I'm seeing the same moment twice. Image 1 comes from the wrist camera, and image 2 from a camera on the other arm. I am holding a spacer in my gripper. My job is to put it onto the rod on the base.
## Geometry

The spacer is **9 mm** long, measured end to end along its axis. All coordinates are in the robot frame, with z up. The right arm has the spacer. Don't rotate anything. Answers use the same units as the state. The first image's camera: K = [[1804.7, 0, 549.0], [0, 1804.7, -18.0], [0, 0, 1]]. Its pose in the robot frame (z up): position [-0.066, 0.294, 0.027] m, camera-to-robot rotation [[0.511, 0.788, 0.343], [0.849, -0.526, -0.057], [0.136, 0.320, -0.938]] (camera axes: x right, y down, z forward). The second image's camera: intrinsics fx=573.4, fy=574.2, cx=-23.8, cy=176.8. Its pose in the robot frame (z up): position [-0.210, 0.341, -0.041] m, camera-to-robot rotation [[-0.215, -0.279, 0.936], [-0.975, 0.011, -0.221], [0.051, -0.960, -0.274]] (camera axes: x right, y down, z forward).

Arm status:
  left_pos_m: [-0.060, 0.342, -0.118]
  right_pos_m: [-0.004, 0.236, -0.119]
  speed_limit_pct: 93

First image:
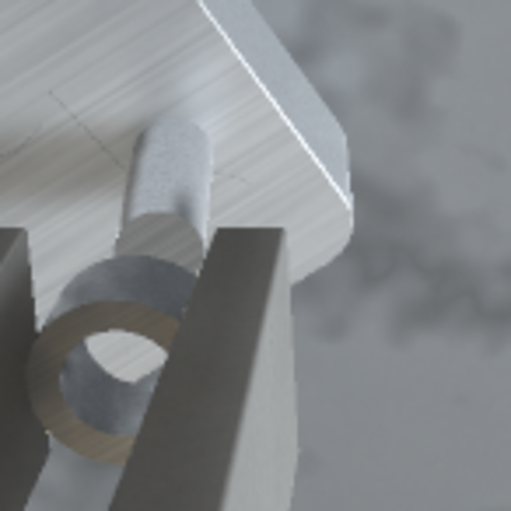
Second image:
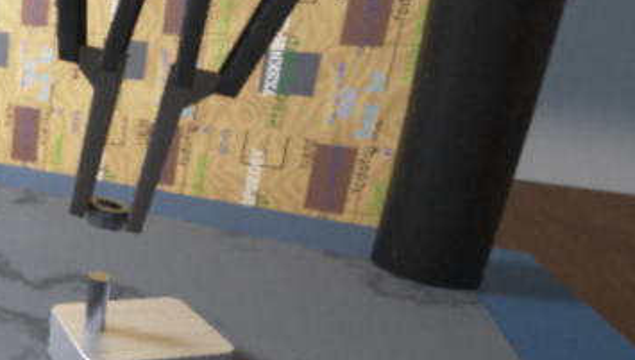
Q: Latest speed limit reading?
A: 93%
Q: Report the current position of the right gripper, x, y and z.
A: [-0.004, 0.236, -0.119]
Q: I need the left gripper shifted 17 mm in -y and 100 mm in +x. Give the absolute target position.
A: [0.040, 0.325, -0.118]
